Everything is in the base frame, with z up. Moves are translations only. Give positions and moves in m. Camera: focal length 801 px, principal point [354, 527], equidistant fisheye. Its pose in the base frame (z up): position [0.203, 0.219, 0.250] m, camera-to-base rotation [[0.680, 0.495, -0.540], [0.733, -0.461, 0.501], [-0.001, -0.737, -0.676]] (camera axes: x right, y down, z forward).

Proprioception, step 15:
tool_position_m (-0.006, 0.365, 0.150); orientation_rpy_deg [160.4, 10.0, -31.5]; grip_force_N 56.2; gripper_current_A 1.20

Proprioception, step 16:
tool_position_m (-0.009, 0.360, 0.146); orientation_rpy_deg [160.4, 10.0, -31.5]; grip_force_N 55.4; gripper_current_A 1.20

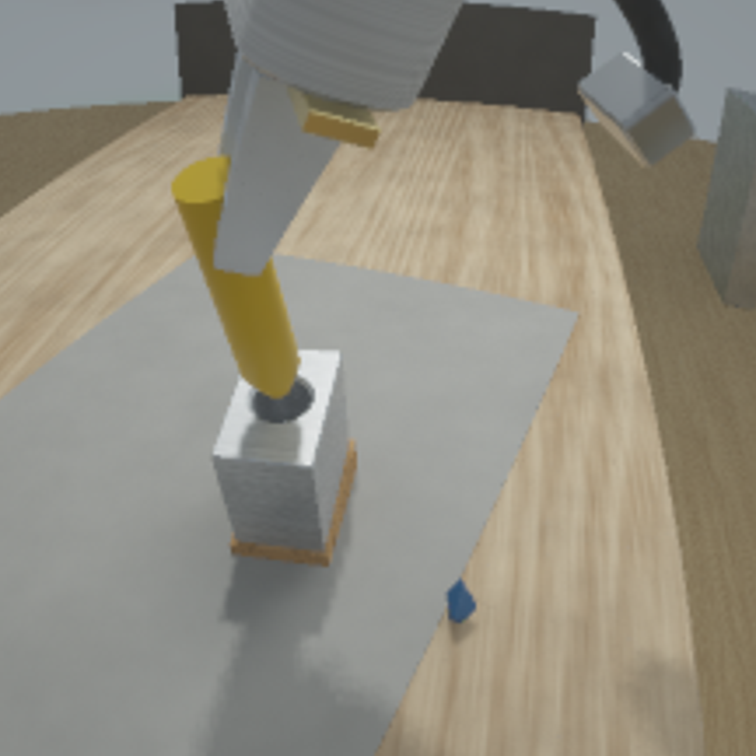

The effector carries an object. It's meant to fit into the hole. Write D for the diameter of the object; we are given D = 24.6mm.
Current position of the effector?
(-0.009, 0.360, 0.146)
